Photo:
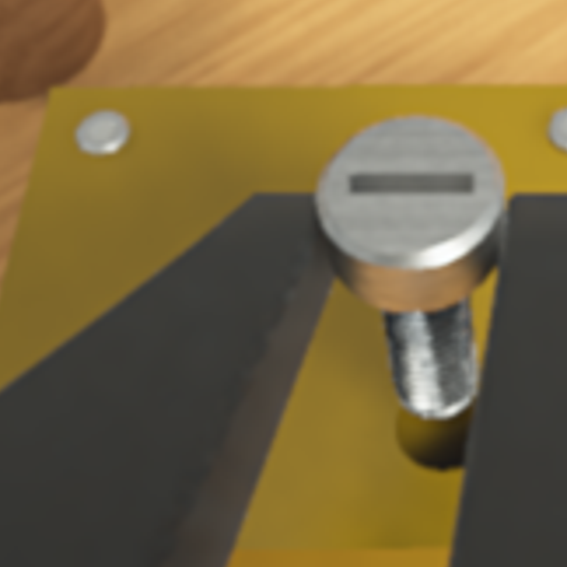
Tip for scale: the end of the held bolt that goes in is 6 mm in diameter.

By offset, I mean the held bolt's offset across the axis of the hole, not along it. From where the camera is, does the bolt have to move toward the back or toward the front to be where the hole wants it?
front

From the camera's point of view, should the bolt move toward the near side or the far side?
Toward the near side.
